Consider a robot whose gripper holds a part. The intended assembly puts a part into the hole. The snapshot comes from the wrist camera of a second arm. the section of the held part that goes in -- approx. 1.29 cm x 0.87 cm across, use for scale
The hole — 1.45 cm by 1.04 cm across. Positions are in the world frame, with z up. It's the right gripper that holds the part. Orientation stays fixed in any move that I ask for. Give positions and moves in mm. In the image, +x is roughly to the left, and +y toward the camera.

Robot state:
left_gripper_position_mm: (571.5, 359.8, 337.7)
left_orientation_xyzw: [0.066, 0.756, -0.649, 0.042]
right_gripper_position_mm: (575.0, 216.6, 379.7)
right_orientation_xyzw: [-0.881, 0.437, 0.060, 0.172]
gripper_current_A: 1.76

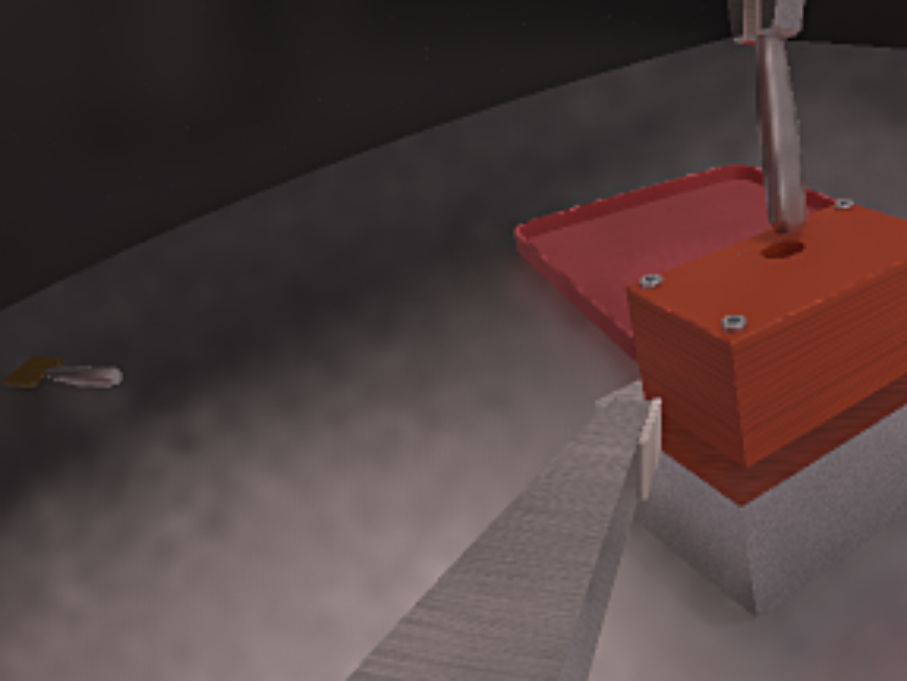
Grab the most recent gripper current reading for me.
1.76 A
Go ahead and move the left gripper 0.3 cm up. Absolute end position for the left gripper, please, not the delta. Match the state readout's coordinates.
(571.5, 359.8, 340.7)
